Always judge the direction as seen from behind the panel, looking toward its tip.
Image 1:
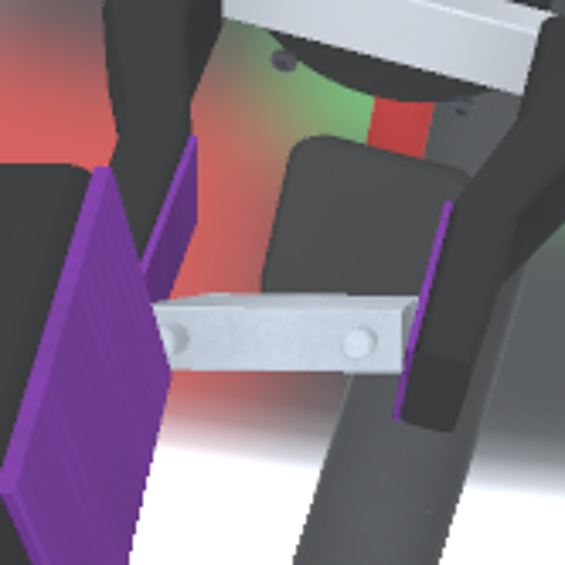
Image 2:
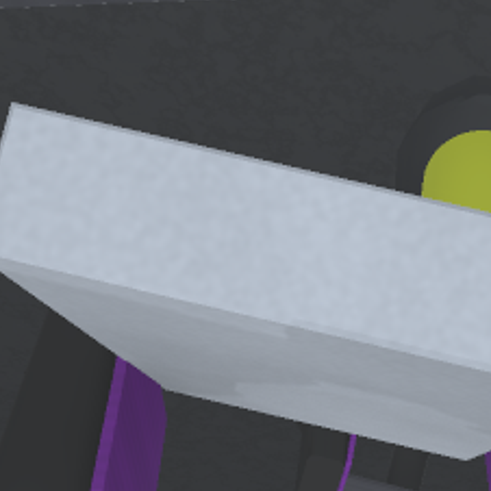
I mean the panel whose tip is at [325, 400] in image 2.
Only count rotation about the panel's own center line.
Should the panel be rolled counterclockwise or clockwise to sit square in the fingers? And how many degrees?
counterclockwise, 13.3 deg
